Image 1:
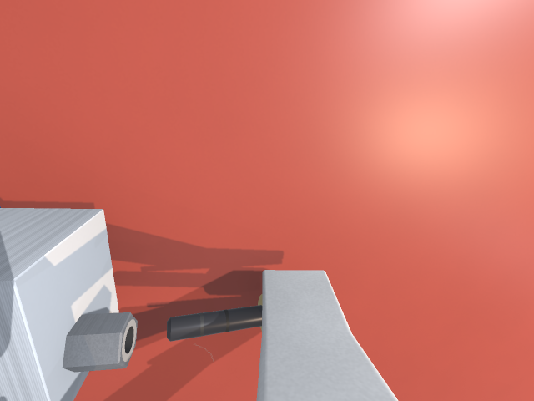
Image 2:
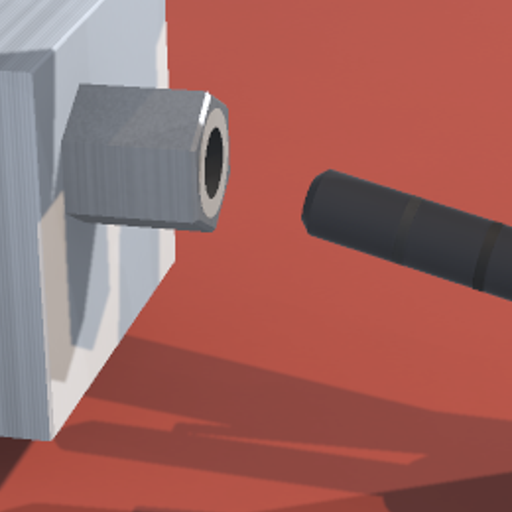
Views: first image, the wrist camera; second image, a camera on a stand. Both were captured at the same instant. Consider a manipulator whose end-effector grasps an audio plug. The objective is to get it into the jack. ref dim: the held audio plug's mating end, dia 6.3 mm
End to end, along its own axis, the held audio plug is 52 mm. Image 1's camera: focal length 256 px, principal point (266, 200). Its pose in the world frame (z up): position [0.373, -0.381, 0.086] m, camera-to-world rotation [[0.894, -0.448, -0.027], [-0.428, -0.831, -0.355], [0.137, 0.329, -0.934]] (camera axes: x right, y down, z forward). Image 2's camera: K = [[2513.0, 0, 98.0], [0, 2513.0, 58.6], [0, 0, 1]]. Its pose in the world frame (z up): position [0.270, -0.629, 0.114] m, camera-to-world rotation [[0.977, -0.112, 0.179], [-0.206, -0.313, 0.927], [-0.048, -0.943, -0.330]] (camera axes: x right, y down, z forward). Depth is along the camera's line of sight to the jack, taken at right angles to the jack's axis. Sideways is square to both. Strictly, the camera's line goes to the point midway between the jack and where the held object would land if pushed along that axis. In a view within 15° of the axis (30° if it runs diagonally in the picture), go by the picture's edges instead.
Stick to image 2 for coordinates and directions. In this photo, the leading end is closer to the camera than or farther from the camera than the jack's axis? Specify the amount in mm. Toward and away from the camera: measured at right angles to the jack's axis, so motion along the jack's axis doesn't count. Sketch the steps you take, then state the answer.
Image 2: leading end at (310, 198), jack at (213, 162)
Image 1: leading end at (166, 329), jack at (129, 339)
Let g be the gap along the axis, d the offset away from image 2's camera, and s the offset downward in image 2
s ≈ 2.6 mm
In image 2 it looks 9.0 mm out along the axis: 0.97 g + 0.25 d = 9.0
In image 1 it looks -2.0 mm across the axis (down is positive): -0.92 d - 0.4 s = -2.0
Solving: g = 9.0 mm, d = 1.0 mm
So: Farther, 1.0 mm
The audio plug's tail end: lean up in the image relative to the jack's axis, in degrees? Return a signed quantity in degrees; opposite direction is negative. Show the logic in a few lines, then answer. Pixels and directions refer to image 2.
Leading end at (310, 198)
10 mm back along its center line: (414, 232)
If it were straight, that would be at (419, 206)
The difference has a component of 25.9 px down in the image
At about 11.17 px/mm, that's 25.9 / 11.17 = 2.3 mm
Its tail end leans asin(2.3 / 10) = 13° that way, so its leading end points up in the image
So: -13
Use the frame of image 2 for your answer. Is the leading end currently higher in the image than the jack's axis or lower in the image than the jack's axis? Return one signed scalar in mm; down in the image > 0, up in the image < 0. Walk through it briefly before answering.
Leading end at (310, 198), jack at (213, 162)
Gap along the axis ≈ 9.0 mm
Pushed straight in, it lands at (214, 191)
Its miss has a component of 28.7 px down in the image
Scale that way ≈ 10.91 px/mm
Offset = 28.7 / 10.91 = 2.6 mm
So: 2.6
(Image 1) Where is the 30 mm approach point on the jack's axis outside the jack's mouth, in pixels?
(240, 333)
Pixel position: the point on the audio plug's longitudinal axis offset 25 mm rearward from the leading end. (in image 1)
(250, 317)
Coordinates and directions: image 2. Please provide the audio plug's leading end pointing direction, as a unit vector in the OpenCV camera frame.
[-0.91, -0.29, 0.30]
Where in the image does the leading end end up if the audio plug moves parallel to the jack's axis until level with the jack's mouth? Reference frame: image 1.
(133, 331)
